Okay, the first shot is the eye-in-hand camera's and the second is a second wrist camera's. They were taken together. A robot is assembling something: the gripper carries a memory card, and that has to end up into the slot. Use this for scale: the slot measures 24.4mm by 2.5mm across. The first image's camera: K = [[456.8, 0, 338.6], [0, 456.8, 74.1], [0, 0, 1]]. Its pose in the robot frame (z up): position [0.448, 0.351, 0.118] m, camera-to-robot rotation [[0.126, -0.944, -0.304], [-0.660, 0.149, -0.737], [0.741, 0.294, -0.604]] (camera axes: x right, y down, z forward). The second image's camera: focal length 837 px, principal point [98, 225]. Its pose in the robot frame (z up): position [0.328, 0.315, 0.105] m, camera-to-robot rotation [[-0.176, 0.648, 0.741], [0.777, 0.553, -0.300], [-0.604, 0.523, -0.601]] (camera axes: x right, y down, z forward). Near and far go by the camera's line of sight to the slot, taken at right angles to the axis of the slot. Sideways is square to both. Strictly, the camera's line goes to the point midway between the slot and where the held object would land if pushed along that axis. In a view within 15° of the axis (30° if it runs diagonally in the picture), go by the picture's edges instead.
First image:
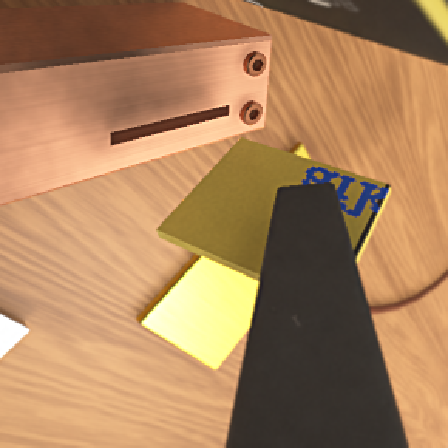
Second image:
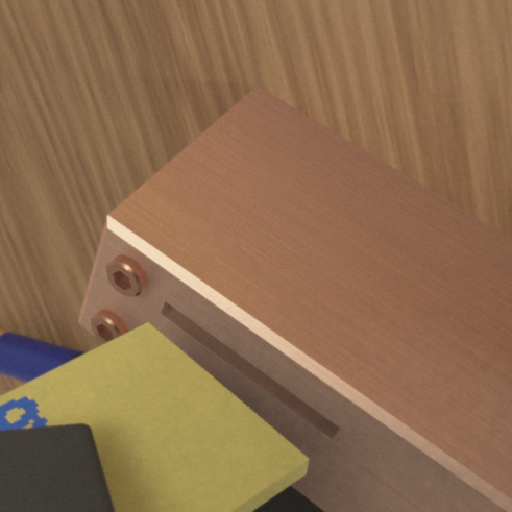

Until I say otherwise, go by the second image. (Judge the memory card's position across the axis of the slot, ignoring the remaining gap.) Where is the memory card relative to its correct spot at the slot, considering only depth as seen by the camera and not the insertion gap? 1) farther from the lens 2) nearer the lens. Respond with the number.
2

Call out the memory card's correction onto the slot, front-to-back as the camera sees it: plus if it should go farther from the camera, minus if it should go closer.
+8 mm

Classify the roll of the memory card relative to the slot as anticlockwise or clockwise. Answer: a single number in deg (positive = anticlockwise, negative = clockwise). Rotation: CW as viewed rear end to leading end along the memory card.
+19

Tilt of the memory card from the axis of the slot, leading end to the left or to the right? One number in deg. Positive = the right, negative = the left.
+18

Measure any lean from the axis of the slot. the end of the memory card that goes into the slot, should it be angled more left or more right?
left
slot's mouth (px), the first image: [175, 123]
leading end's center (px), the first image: [203, 182]
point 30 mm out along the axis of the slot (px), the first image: [279, 193]
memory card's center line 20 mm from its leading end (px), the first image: [299, 217]
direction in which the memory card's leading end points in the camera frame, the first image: [-0.91, -0.22, 0.36]
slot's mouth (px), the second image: [246, 368]
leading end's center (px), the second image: [221, 390]
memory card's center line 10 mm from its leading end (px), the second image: [144, 435]
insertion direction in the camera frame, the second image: [0.60, -0.52, 0.60]
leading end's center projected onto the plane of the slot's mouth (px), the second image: [269, 331]
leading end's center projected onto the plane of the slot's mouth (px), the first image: [174, 159]

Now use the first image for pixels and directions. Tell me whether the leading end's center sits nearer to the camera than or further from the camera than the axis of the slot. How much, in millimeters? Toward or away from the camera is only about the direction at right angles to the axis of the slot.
6 mm further

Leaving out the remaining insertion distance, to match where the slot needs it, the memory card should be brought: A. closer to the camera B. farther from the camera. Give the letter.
A

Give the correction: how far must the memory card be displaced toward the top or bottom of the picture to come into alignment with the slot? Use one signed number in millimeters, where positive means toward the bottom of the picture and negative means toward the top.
-6 mm
